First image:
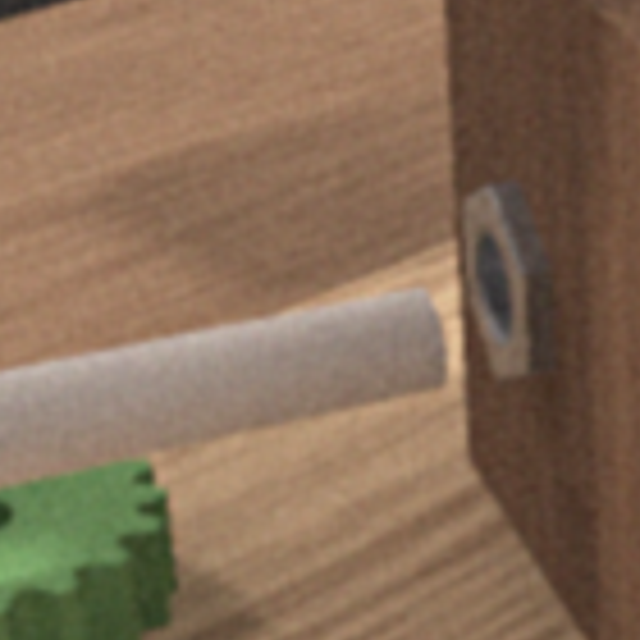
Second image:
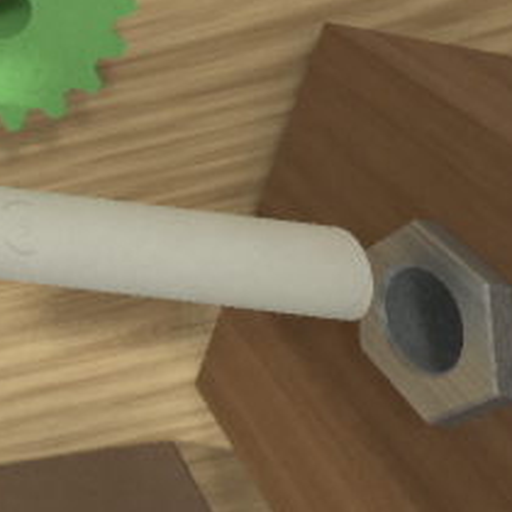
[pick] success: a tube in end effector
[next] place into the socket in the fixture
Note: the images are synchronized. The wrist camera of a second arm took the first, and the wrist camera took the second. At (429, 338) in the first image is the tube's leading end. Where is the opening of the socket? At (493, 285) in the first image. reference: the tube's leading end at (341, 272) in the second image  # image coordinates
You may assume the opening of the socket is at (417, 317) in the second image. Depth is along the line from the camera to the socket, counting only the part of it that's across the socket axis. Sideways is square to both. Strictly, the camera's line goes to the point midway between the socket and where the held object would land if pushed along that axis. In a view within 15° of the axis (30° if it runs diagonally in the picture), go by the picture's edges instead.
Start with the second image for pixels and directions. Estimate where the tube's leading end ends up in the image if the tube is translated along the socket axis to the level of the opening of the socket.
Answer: (389, 280)
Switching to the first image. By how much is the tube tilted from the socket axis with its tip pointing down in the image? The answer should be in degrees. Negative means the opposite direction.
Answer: -1.6
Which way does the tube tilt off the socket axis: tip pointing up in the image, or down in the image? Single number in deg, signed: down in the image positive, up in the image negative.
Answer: -1.6
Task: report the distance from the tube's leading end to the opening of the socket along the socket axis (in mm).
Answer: 7
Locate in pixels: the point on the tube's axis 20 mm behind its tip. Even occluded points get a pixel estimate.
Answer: (257, 375)
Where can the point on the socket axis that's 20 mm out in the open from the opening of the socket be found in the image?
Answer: (320, 316)
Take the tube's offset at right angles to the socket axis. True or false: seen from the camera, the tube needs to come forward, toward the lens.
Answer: True
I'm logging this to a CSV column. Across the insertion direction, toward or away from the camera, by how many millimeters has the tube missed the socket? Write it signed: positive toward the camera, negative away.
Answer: -4
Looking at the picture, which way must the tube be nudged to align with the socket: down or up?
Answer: Up
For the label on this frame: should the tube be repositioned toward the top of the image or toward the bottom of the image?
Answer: Top
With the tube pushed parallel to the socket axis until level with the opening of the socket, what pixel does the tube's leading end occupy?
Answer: (492, 326)
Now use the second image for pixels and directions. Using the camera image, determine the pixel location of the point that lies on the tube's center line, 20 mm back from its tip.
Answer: (208, 256)
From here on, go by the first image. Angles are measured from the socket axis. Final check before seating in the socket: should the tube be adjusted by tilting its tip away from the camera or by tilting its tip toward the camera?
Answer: It should be adjusted by tilting its tip 2.8° toward the camera.
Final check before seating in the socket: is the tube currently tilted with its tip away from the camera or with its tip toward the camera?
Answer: It is tilted with its tip 2.8° away from the camera.
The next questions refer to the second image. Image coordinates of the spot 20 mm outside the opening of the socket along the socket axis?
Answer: (281, 294)
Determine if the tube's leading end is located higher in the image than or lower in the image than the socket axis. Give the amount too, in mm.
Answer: 4 mm higher
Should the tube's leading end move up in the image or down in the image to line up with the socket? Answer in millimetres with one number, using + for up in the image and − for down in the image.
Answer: -4
